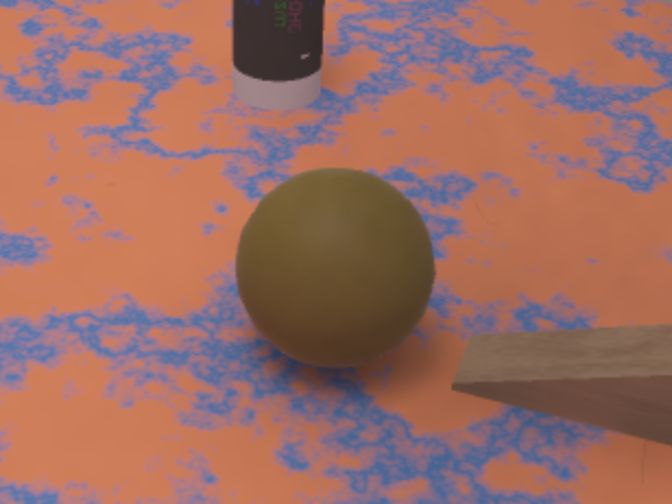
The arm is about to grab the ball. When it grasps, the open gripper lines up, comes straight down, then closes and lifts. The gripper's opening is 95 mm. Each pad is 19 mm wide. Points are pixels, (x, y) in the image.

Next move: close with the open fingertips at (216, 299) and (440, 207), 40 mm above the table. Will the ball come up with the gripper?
Yes.
